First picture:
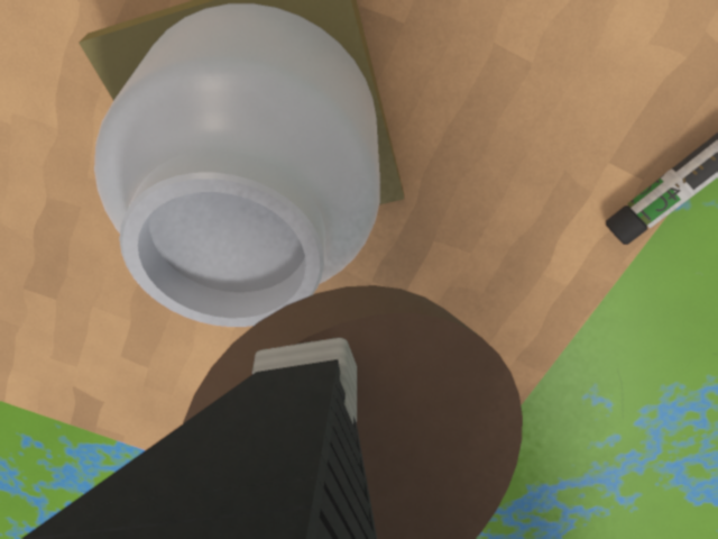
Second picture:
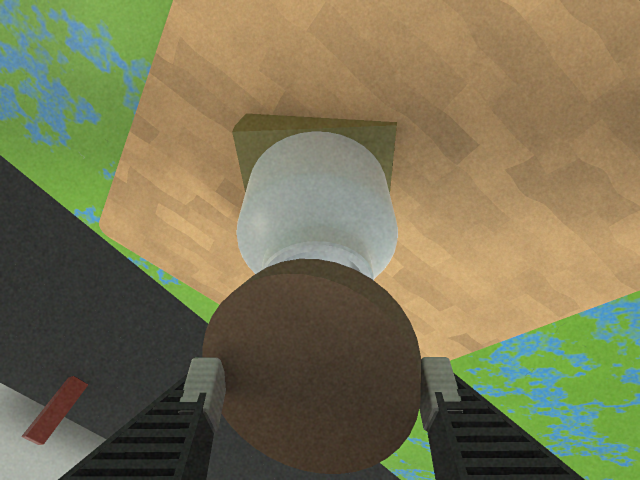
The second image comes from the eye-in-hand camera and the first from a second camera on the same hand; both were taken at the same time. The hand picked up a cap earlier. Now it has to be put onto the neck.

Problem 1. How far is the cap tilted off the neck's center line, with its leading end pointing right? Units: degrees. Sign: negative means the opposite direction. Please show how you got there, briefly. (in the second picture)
Leading end at (316, 354)
10 mm back along its center line: (306, 375)
If it were straight, that would be at (316, 388)
The difference has a component of 9.9 px left
At about 3.77 px/mm, that's 9.9 / 3.77 = 2.6 mm
Its rear end leans asin(2.6 / 10) = 15° that way, so its leading end points right
=> 15

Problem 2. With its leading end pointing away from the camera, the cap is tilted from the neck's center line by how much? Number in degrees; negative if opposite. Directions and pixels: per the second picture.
26

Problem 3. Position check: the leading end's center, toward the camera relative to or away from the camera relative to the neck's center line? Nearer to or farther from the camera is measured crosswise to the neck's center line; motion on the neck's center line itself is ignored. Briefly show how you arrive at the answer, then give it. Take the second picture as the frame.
The second picture: leading end at (316, 354), neck at (317, 285)
The first picture: leading end at (345, 436), neck at (223, 261)
Let g be the gap along the axis, d the offset away from the second picture's camera, and s the offset to the right in the second picture
s ≈ 0.0 mm
In the second picture it looks 19.9 mm out along the axis: 0.75 g + 0.67 d = 19.9
In the first picture it looks 28.8 mm across the axis (right is positive): -0.85 d + 0.53 s = 28.8
Solving: g = 56.8 mm, d = -33.9 mm
=> Toward
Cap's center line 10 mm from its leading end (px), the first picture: (366, 470)
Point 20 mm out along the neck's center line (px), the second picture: (316, 320)
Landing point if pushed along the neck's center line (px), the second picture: (317, 229)
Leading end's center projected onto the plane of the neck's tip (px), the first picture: (348, 239)
